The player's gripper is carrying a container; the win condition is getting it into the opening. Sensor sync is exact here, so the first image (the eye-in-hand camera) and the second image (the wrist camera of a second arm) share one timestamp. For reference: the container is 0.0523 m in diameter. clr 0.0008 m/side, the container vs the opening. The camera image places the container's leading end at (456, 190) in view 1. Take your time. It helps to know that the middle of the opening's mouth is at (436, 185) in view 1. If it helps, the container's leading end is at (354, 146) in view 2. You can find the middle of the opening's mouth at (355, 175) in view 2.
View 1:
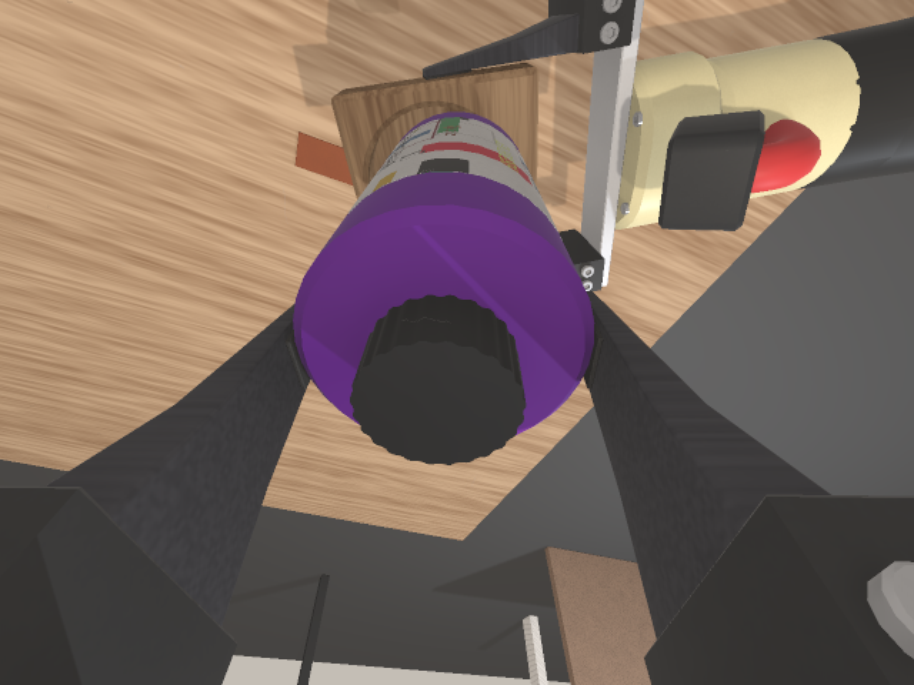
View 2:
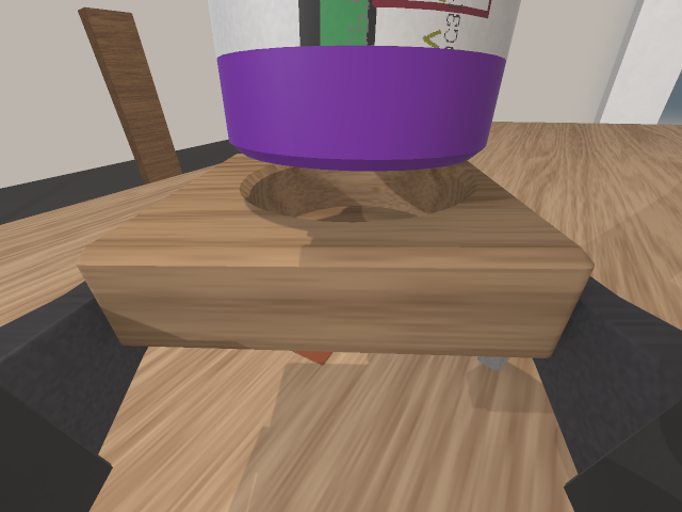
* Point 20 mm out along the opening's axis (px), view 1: (435, 203)
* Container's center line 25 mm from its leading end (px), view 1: (454, 212)
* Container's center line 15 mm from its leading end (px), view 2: (357, 66)
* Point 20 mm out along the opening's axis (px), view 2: (354, 86)
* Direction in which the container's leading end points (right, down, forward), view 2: [-0.01, 0.88, 0.47]
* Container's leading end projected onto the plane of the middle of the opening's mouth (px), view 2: (354, 184)
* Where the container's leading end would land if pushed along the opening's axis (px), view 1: (455, 183)
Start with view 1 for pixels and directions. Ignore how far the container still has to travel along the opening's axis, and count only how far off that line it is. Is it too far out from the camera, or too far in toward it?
Too far in toward the camera, 0.8 mm.
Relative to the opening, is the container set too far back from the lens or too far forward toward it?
Too far forward toward the lens, 0.8 mm.
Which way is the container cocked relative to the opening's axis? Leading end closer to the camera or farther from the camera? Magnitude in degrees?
2.2° farther
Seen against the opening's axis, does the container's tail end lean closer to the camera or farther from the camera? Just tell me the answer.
Closer
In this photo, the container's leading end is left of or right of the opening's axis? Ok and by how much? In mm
7.7 mm right
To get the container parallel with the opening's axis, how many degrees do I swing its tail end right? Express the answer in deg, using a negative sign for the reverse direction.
2.9
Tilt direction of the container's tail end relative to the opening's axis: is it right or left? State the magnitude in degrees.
2.9° left
